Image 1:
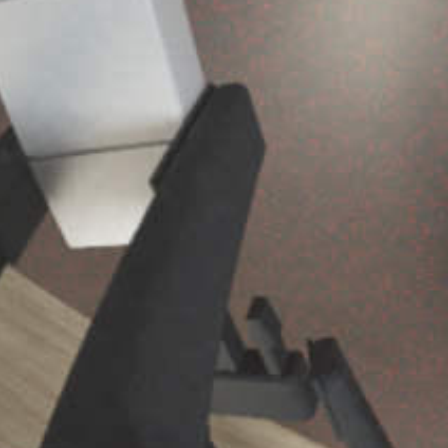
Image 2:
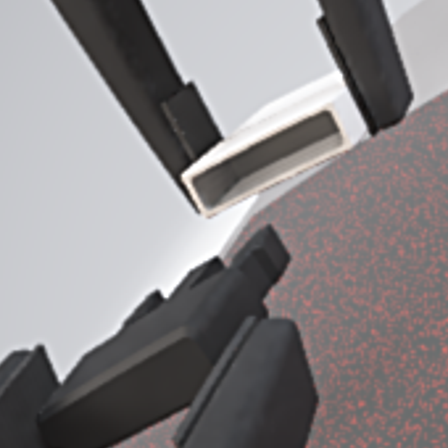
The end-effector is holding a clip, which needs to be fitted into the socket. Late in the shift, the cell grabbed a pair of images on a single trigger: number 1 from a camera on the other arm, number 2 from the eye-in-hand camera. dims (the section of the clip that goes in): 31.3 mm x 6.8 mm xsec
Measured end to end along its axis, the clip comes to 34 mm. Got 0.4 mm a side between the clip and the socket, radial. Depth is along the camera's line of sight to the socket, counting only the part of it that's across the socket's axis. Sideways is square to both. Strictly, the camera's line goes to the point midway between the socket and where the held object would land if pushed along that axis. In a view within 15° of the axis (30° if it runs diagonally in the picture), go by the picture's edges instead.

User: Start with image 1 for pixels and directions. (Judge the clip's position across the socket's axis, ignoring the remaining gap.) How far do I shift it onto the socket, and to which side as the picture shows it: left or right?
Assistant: 2.7 mm to the left

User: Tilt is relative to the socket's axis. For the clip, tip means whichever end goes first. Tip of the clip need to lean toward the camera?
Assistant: No

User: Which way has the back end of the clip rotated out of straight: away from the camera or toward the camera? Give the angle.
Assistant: Away from the camera, 2°

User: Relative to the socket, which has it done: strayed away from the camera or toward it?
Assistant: away
